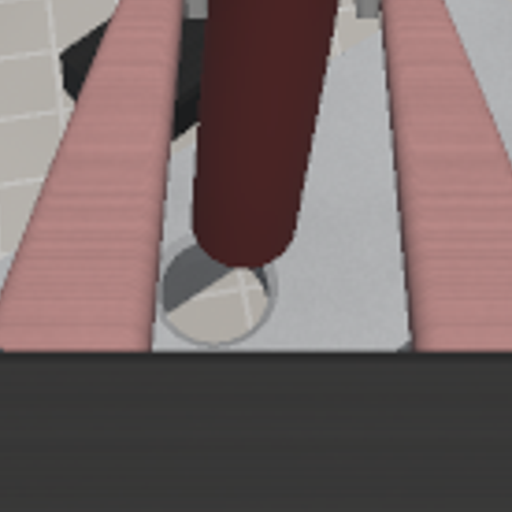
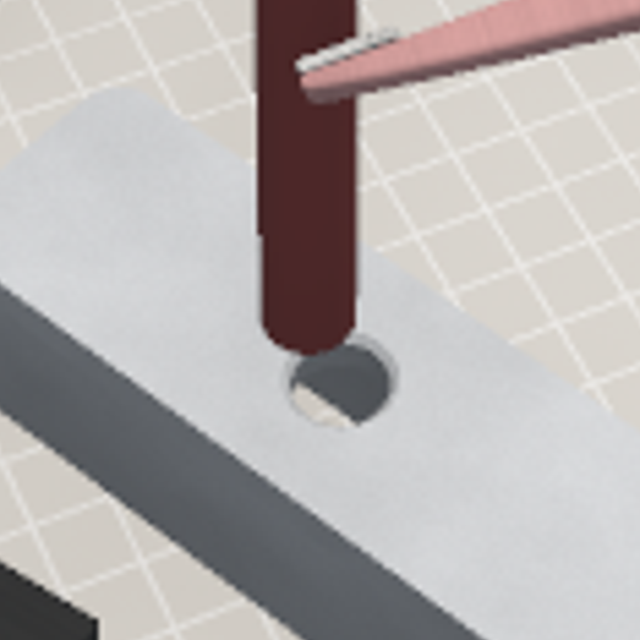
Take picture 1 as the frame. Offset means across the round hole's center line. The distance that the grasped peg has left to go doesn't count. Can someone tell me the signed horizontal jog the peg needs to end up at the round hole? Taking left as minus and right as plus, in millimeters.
-3.9 mm
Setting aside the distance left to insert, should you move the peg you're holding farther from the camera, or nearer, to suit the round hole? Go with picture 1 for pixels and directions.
Nearer
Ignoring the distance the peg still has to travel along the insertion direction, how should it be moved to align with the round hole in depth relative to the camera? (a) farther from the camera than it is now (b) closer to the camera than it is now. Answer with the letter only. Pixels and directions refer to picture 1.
b
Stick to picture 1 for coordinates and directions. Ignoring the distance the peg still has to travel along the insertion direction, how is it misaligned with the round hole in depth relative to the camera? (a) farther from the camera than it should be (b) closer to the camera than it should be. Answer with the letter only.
a
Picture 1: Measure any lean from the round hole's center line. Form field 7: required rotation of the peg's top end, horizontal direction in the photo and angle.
Left, 2°
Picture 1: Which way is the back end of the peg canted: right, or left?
It's canted right.
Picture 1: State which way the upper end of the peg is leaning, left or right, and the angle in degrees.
Right, 2 degrees
